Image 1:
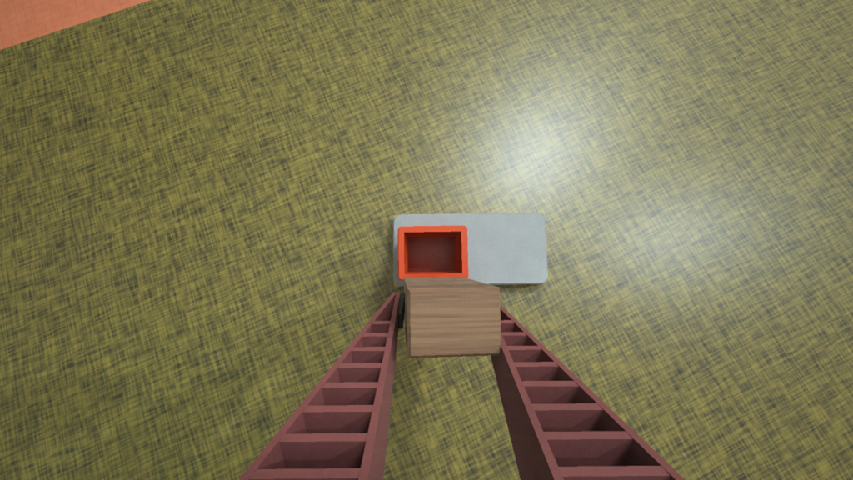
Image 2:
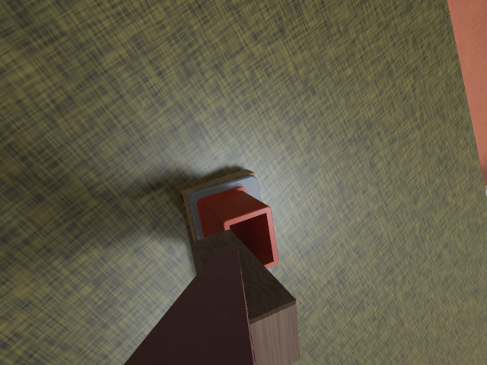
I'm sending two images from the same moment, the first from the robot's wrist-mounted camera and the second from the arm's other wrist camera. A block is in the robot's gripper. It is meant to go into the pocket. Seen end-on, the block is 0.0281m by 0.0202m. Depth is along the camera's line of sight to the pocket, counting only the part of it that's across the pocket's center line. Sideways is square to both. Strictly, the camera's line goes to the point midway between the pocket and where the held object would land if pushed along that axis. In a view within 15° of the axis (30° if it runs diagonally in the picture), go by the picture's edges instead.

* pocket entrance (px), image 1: [433, 252]
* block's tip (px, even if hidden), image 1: [432, 297]
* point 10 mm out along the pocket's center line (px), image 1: [433, 251]
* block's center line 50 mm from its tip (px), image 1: [449, 316]
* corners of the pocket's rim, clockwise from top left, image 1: [403, 232], [461, 231], [462, 273], [404, 274]
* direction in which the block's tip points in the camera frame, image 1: [-0.09, 0.06, 0.99]
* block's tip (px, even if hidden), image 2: [213, 259]
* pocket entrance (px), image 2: [252, 244]
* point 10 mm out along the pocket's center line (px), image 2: [261, 252]
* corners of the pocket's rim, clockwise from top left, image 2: [229, 225], [266, 212], [273, 261], [238, 275]
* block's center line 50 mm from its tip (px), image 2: [261, 325]
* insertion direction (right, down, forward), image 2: [-0.42, -0.23, 0.88]
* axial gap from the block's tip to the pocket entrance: 1 mm
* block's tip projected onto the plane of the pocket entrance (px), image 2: [212, 258]
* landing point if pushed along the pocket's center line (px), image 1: [432, 297]
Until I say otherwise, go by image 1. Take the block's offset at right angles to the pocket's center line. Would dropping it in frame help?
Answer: No
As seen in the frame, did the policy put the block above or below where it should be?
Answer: Below
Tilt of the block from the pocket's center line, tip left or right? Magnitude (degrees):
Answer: left, 5°
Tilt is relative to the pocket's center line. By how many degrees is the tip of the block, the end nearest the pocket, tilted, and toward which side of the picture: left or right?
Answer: 5° to the left
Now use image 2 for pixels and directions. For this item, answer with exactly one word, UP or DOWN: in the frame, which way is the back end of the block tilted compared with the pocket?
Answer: DOWN
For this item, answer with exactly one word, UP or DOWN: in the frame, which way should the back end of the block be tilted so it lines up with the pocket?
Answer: UP
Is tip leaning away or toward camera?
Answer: toward
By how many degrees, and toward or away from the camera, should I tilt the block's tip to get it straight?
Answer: 4 degrees, away from the camera.
